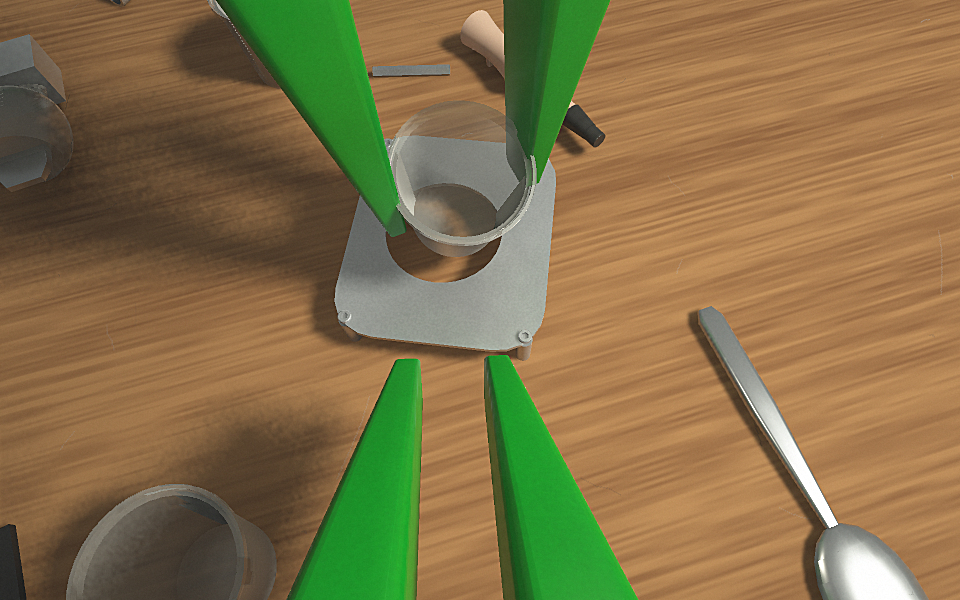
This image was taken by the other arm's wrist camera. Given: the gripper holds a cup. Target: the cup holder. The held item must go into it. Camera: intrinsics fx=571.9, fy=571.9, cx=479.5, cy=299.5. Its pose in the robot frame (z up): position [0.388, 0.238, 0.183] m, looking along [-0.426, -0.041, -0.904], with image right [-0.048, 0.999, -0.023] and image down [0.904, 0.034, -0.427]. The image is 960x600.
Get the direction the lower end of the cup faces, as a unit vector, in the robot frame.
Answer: [-0.27, -0.13, -0.95]
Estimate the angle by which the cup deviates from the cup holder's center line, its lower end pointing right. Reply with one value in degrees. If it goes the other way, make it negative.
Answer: -4
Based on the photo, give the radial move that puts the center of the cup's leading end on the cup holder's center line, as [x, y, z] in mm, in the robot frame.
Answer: [1.9, -4.3, 0.0]
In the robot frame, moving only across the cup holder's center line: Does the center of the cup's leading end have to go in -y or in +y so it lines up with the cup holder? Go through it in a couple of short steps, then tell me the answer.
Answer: Move right ≈ -4.5 mm, along [-0.18, 0.98, 0.00]
Move away from the camera ≈ -1.1 mm, along [-0.98, -0.18, 0.00]
y: -4.5 × 0.98 + -1.1 × -0.18 = -4.2 mm
So: -y
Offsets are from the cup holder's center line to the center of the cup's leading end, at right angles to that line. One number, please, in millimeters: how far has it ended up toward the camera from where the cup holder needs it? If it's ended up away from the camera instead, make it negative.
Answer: -1.1 mm
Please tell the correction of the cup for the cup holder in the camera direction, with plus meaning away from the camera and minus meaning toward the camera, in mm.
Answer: -1.1 mm
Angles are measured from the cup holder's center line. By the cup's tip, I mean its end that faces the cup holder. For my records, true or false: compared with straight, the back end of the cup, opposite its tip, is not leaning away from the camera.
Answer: True
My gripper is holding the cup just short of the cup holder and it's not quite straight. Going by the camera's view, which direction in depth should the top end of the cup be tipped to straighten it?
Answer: Away from the camera
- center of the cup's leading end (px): [455, 214]
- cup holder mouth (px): [443, 230]
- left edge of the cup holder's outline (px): [385, 238]
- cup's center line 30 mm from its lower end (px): [460, 181]
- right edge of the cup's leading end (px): [498, 209]
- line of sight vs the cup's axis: 18°
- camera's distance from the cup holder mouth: 19.9 cm
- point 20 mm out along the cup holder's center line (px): [438, 196]
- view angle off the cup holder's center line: 33°
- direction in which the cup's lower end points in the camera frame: [-0.09, 0.16, 0.98]
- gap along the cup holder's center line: 7.5 mm
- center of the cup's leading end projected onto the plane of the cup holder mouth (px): [456, 226]
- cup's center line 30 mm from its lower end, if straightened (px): [448, 155]
